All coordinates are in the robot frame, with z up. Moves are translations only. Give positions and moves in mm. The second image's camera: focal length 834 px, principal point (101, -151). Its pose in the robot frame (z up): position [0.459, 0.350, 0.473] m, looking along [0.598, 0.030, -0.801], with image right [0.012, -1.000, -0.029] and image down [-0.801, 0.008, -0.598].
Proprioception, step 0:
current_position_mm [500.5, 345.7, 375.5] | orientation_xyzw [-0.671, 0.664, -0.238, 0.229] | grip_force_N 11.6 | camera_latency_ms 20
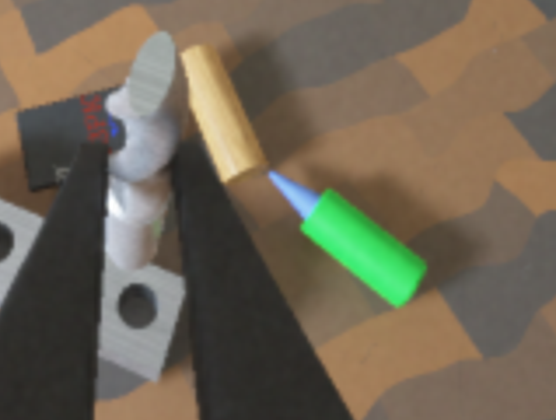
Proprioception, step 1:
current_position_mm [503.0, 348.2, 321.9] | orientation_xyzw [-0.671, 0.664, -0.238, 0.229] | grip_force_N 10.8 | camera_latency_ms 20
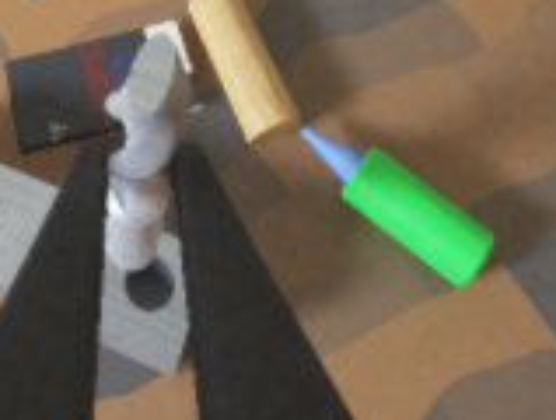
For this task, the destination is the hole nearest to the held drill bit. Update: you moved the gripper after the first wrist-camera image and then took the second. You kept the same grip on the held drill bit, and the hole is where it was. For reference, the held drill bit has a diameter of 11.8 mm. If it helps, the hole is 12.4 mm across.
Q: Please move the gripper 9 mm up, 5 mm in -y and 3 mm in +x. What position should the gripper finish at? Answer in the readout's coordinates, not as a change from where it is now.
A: [506.0, 343.2, 330.9]
